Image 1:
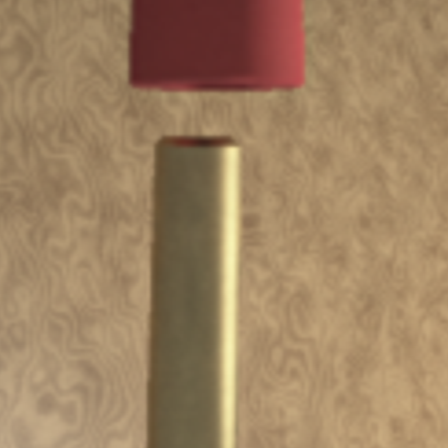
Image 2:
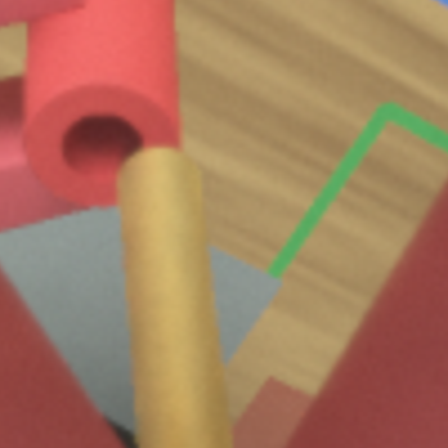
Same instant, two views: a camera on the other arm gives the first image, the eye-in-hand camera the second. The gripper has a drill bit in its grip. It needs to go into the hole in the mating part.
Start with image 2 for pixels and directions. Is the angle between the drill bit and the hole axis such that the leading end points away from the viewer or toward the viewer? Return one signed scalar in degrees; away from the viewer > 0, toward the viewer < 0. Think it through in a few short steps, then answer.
If it were straight, the drill bit would be seen about 40° from end-on
It's seen about 41° from end-on
Its tail end leans 41 - 40 = 1° away from the viewer, so its leading end points toward the viewer
Answer: -1
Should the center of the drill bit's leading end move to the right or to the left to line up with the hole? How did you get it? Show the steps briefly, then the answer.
Leading end at [158, 175], hole at [102, 148]
Gap along the axis ≈ 4.5 mm
Pushed straight in, it lands at [157, 147]
Its miss has a component of 54.5 px to the right
Scale that way ≈ 9.22 px/mm
Offset = 54.5 / 9.22 = 5.9 mm
Answer: left
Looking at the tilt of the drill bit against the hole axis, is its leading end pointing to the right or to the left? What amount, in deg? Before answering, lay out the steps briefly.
Leading end at [158, 175]
30 mm back along its center line: [179, 389]
If it were straight, that would be at [166, 389]
The difference has a component of 13.1 px to the right
At about 10.45 px/mm, that's 13.1 / 10.45 = 1.3 mm
Its tail end leans asin(1.3 / 30) = 2° that way, so its leading end points to the left
Answer: left, 2 degrees
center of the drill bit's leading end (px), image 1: [197, 136]
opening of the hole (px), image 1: [216, 87]
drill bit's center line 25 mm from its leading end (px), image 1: [192, 401]
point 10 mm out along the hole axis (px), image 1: [216, 193]
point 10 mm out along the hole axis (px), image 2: [103, 212]
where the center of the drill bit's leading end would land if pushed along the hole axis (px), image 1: [197, 90]
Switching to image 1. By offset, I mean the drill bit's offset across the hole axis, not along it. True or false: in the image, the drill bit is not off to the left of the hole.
False
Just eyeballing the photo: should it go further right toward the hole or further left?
It should go further right.
